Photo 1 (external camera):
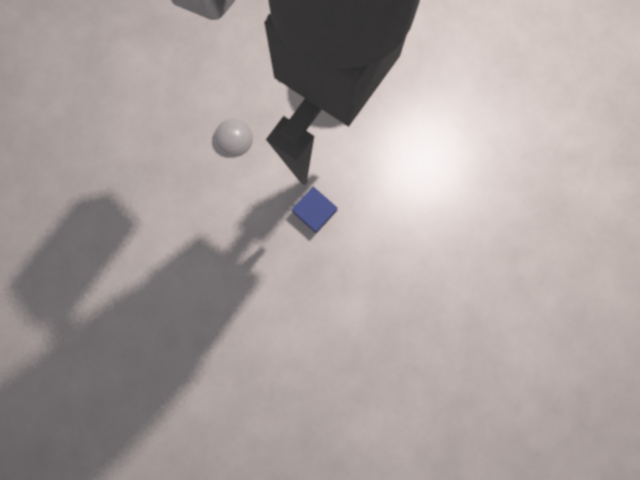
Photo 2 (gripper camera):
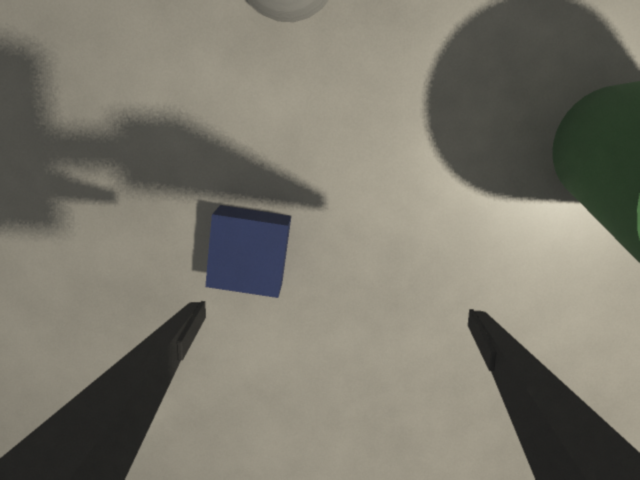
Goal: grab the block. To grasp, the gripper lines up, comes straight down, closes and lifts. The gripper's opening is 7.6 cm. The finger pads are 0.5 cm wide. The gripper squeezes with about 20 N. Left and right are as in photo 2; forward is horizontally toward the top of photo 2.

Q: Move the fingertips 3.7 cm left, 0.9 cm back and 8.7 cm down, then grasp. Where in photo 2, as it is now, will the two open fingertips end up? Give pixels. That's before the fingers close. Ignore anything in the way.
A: [170, 245] and [341, 250]

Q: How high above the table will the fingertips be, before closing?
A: 0.5 cm

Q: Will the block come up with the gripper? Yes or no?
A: Yes

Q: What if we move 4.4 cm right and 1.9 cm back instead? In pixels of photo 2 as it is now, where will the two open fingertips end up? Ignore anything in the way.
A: [356, 370] and [614, 378]

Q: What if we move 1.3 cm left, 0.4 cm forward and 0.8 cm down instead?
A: [169, 284] and [420, 291]

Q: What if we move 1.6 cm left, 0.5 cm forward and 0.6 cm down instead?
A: [158, 283] and [411, 291]

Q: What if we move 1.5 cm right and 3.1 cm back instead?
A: [260, 403] and [509, 412]
